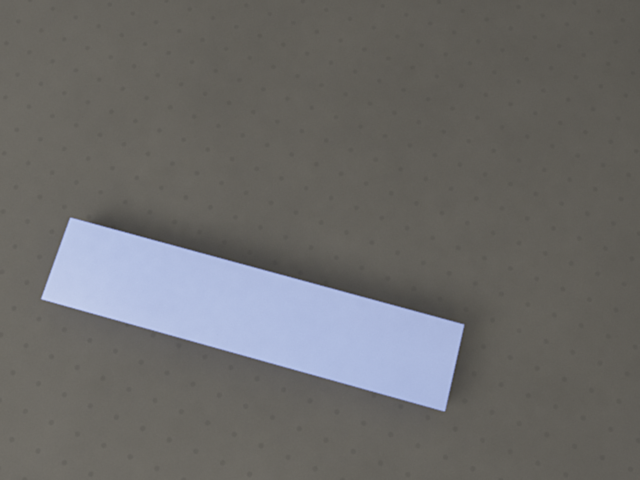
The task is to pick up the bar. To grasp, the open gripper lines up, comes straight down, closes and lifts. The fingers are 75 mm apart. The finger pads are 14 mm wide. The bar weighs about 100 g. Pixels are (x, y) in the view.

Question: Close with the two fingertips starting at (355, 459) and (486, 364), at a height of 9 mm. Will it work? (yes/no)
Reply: no
